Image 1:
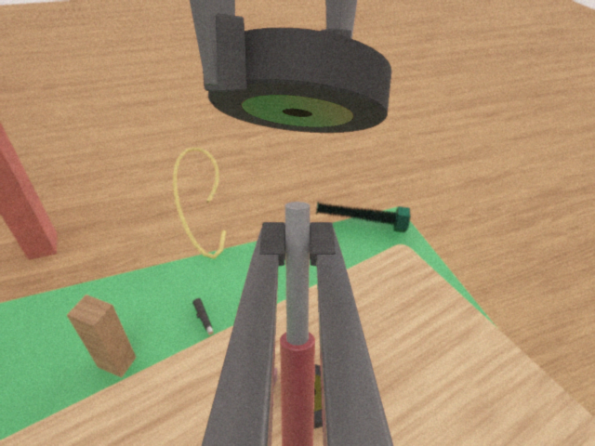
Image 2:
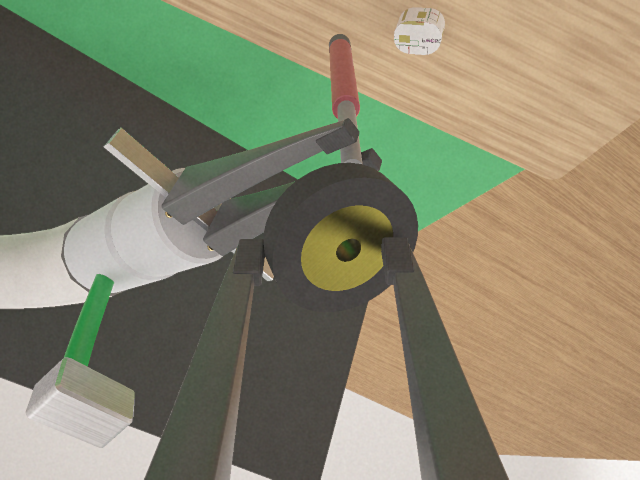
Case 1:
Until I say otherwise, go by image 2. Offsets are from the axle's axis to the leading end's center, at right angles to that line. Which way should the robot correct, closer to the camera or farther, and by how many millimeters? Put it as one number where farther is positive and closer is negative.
-6 mm
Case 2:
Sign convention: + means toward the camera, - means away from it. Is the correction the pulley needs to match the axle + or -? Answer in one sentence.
The correction is +.
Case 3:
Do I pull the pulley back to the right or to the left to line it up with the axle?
right
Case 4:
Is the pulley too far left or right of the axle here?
left
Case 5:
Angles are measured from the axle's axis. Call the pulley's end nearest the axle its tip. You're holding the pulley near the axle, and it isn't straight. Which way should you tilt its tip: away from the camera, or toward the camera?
toward
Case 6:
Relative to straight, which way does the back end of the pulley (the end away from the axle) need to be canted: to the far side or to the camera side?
Far side
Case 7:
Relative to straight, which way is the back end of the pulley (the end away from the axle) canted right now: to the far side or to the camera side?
Camera side
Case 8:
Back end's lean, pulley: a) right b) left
a
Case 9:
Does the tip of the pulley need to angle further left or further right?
Further right
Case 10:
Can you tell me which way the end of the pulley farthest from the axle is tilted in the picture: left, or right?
Right
